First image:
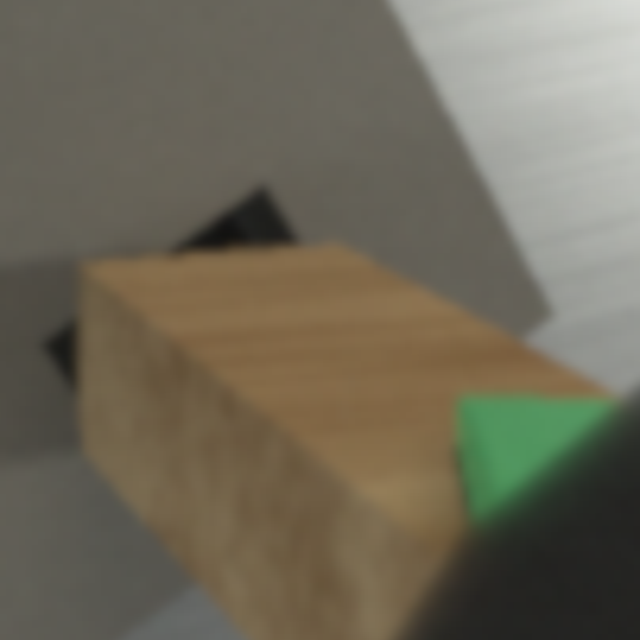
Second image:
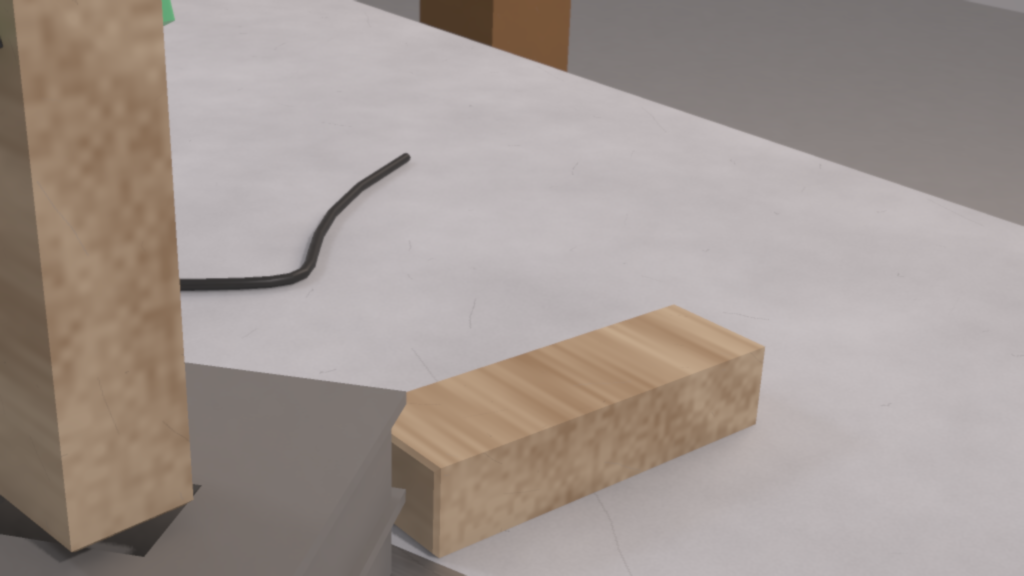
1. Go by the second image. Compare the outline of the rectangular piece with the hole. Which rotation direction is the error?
Clockwise

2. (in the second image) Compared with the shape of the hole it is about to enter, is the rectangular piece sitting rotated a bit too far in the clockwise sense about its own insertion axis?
Yes
